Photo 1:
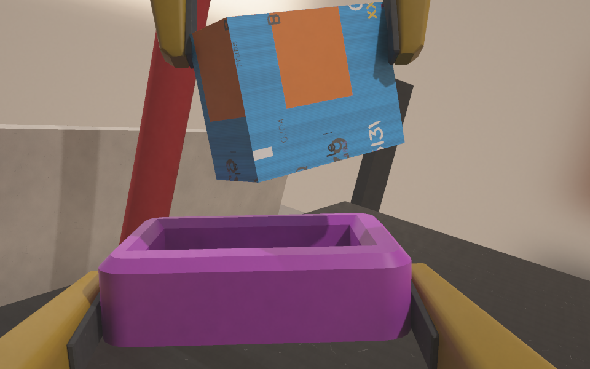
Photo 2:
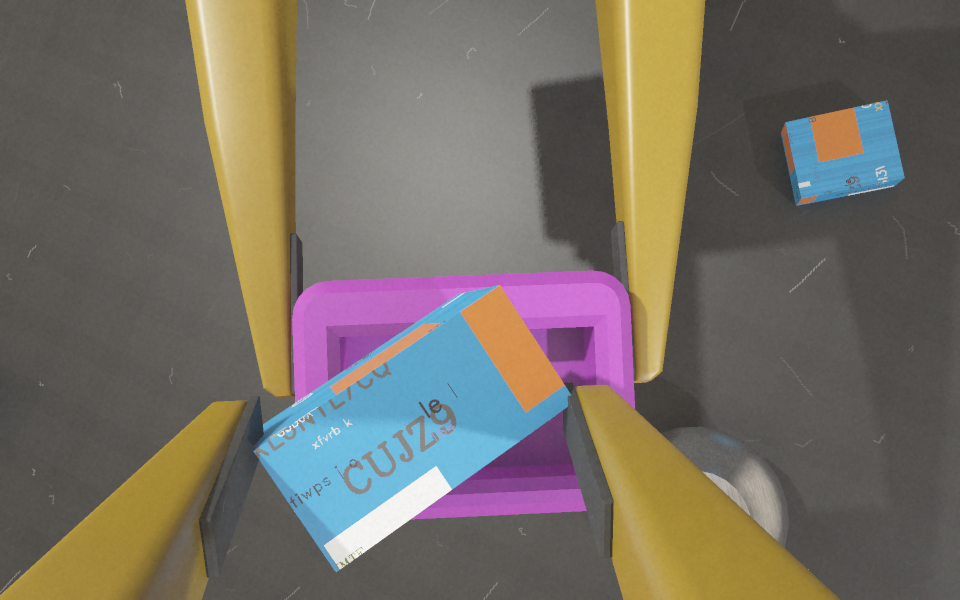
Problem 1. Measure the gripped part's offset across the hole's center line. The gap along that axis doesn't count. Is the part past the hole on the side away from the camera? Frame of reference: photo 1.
No

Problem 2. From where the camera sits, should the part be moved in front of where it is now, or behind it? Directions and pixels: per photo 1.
behind

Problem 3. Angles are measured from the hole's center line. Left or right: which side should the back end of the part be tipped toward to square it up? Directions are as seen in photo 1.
Right

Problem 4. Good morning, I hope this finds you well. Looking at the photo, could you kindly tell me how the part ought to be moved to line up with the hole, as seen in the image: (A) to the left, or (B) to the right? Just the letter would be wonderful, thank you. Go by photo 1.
A

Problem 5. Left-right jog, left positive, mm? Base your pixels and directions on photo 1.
13 mm
